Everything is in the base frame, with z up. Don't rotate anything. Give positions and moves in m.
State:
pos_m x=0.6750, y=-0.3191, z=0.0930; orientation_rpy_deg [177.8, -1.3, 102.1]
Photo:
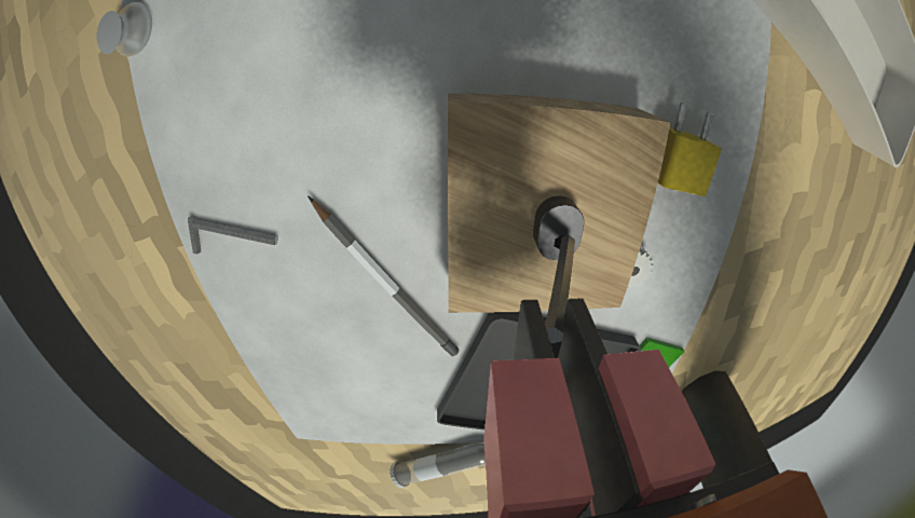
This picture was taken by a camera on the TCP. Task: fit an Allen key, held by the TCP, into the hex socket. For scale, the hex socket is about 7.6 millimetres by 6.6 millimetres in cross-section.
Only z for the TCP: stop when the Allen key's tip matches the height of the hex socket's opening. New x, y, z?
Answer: x=0.6750, y=-0.3191, z=0.0895
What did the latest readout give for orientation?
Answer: [177.8, -1.3, 102.1]
